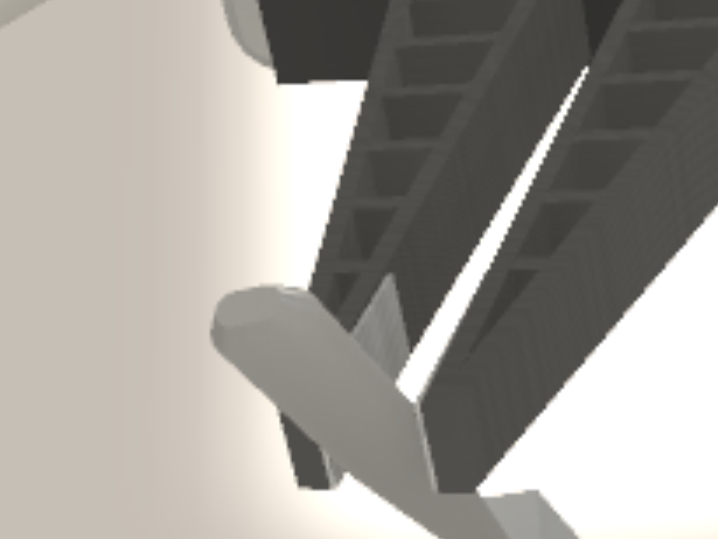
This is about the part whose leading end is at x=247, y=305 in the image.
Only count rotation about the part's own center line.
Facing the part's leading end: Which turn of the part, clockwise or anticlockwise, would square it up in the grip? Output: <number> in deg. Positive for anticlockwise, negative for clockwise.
-12
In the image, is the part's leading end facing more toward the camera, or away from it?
Toward
